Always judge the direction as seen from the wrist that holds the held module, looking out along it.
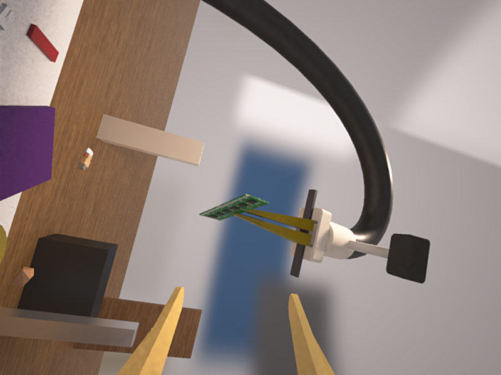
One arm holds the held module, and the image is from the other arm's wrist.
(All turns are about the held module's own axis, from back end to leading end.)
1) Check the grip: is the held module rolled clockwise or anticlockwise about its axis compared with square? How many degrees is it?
clockwise, 20 degrees
